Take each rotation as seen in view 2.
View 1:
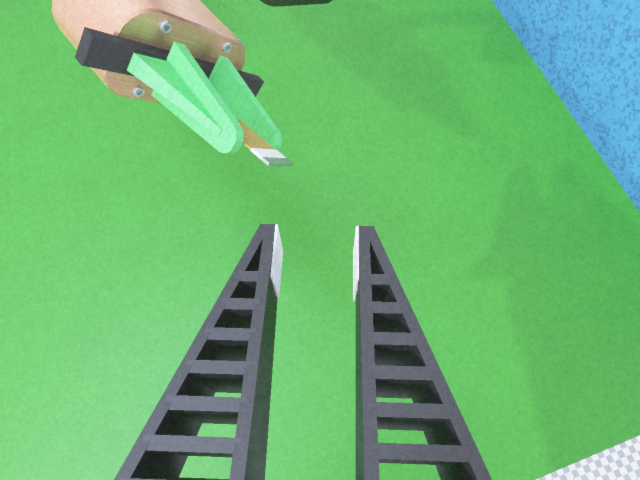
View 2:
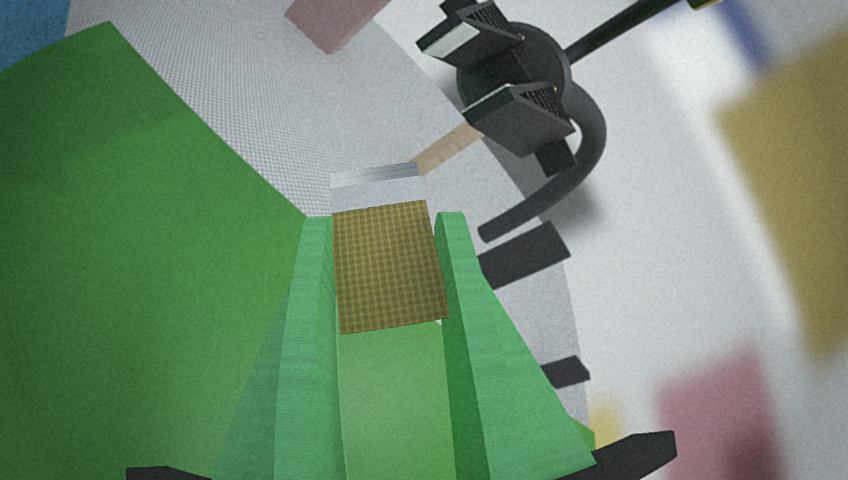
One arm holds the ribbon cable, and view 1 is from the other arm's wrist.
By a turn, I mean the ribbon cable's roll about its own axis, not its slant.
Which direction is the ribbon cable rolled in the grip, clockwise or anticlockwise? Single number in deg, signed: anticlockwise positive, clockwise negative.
4
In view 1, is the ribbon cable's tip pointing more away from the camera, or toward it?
Toward
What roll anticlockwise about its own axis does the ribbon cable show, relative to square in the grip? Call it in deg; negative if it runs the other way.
4
